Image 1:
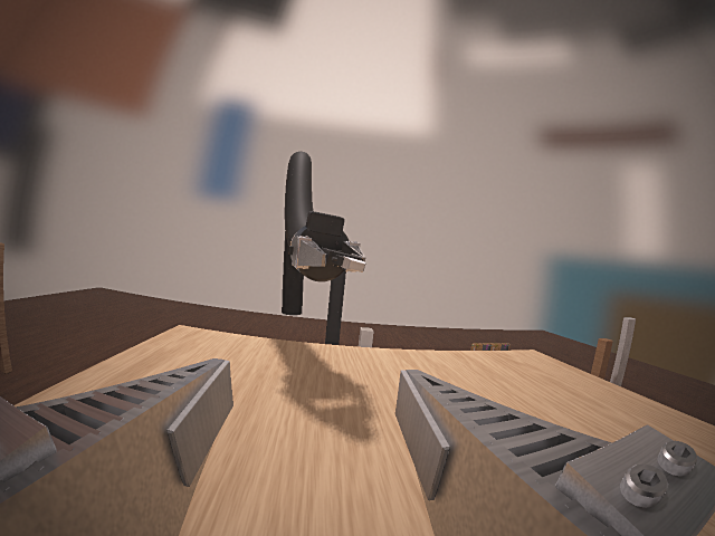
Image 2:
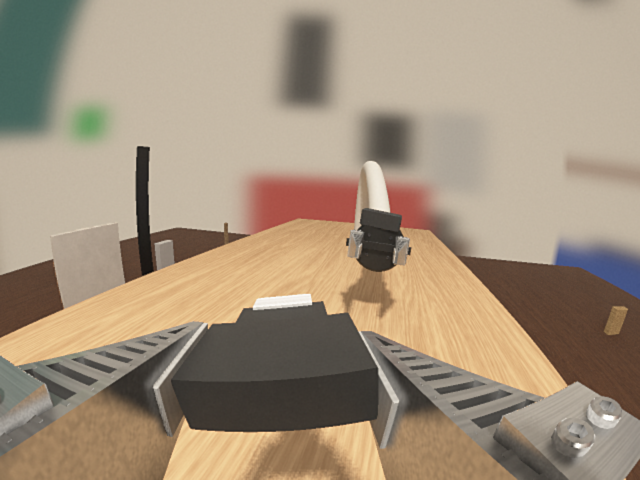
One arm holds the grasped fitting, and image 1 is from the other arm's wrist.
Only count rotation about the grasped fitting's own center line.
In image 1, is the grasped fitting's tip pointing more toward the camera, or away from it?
toward
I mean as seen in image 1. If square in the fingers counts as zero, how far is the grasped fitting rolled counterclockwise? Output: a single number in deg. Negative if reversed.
-9
